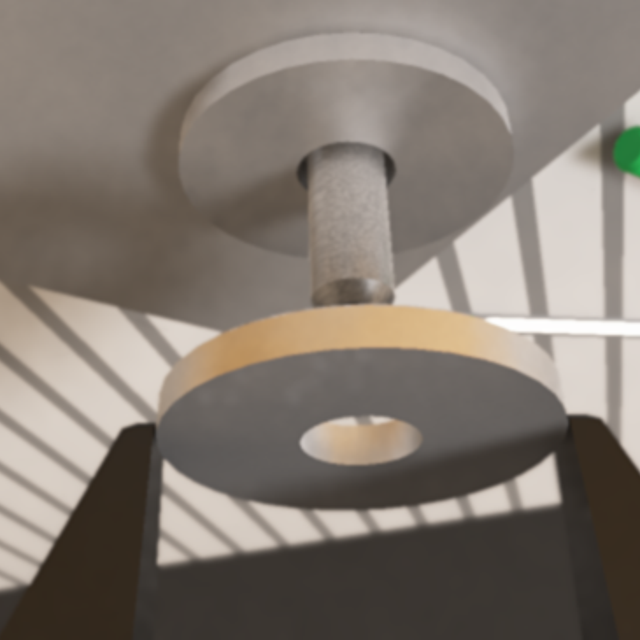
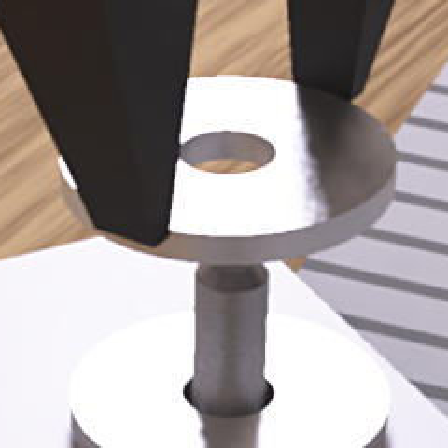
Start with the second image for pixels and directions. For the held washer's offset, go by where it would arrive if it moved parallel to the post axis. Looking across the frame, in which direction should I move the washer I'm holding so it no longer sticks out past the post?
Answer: To the right.
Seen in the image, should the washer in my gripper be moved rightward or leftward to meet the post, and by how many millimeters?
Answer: Rightward, 1.1 mm
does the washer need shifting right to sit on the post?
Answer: yes
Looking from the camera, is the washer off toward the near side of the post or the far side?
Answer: Far side
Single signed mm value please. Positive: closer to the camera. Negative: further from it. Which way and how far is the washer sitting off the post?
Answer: -0.7
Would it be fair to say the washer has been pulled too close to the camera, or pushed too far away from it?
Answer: pushed
